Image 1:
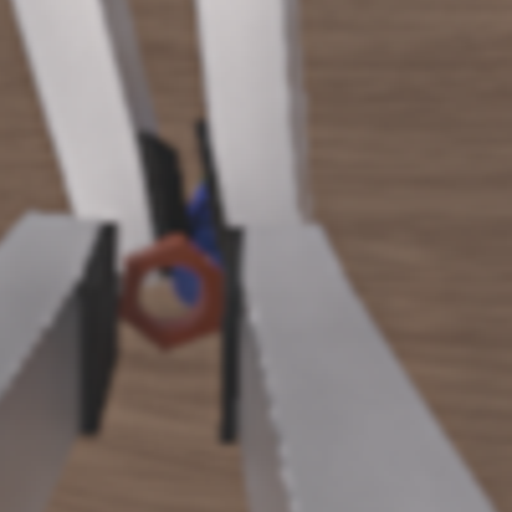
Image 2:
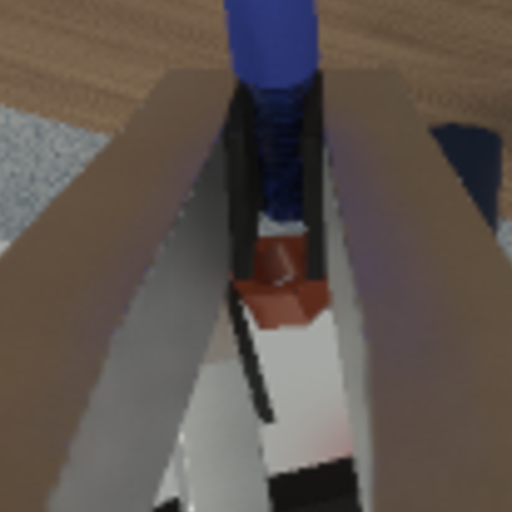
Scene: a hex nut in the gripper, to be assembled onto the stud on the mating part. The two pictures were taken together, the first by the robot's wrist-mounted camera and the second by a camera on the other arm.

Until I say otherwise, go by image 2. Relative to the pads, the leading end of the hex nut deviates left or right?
Left
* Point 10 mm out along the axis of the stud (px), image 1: (192, 310)
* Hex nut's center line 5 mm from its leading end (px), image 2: (287, 287)
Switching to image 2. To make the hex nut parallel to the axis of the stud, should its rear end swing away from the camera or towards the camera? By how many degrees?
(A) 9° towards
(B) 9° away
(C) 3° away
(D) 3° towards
B
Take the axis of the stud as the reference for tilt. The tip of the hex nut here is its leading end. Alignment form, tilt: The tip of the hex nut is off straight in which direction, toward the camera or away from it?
The tip is off straight by 9° away from the camera.
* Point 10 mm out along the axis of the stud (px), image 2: (294, 250)
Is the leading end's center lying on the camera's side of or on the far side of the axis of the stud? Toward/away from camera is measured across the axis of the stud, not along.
Camera's side
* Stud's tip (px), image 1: (199, 285)
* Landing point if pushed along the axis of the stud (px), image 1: (176, 266)
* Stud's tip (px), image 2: (290, 205)
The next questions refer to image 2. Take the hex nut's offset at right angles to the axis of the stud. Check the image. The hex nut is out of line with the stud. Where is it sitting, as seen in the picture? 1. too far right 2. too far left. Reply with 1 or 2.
2
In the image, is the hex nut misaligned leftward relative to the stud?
Yes
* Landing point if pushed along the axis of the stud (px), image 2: (270, 223)
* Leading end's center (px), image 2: (275, 264)
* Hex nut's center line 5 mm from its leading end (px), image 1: (172, 294)
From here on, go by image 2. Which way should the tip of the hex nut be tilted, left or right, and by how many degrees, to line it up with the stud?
Right, 13 degrees
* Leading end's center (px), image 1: (168, 288)
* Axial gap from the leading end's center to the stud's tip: 9.0 mm
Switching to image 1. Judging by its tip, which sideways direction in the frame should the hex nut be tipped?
Right
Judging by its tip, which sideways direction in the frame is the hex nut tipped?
Left
